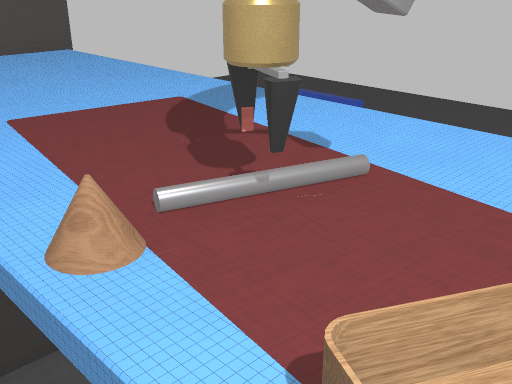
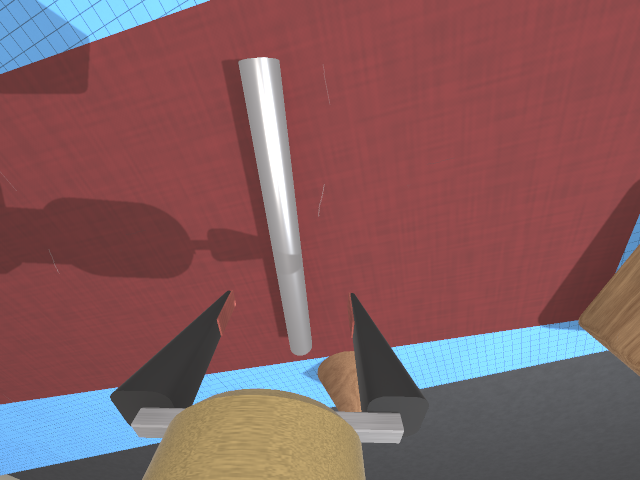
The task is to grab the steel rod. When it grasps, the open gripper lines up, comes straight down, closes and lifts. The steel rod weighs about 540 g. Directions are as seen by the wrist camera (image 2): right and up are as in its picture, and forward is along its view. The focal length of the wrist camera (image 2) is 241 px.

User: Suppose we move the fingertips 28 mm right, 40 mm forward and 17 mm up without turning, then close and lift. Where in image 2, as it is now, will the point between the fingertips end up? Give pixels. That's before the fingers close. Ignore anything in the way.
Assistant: [334, 262]

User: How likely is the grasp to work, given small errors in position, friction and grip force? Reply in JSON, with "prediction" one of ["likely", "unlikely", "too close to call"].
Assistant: {"prediction": "unlikely"}

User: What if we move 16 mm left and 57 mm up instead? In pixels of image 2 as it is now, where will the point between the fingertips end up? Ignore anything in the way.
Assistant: [263, 200]

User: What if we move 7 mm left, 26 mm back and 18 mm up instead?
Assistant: [270, 274]
